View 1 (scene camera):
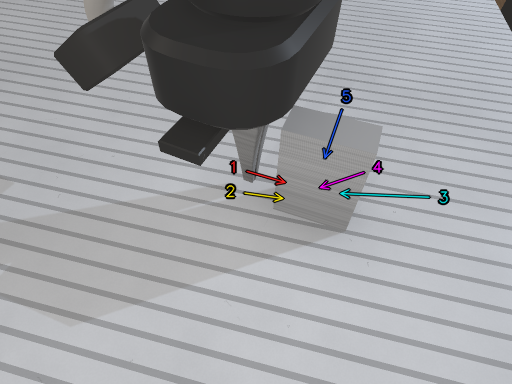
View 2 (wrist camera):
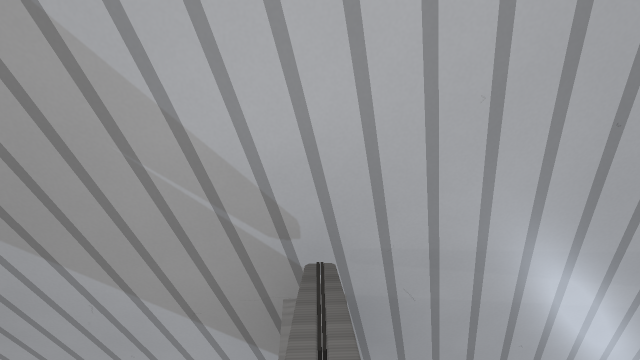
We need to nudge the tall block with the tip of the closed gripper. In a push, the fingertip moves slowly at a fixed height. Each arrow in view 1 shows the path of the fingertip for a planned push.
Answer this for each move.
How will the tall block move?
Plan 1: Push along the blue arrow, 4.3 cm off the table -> It starts to tip over.
